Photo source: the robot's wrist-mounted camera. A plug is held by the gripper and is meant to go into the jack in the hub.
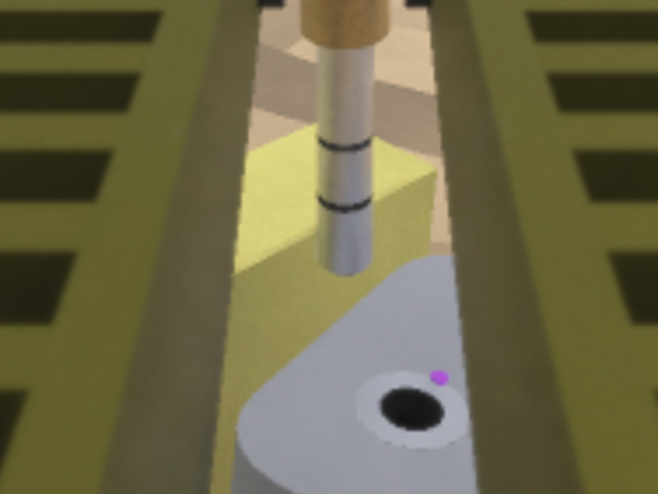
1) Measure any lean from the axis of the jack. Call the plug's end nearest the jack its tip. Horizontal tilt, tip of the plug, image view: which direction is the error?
Right
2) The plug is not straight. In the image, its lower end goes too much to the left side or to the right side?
right
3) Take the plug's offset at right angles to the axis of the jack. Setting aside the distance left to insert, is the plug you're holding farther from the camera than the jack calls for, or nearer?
Farther
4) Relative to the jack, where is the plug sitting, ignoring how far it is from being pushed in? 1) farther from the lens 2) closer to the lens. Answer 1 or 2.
1
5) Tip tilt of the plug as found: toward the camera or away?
As found, the tip is tilted 6° away from the camera.
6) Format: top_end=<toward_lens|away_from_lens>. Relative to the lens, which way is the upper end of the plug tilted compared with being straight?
top_end=toward_lens
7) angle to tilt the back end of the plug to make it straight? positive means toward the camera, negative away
-6°
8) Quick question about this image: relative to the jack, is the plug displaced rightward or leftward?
It's displaced leftward.
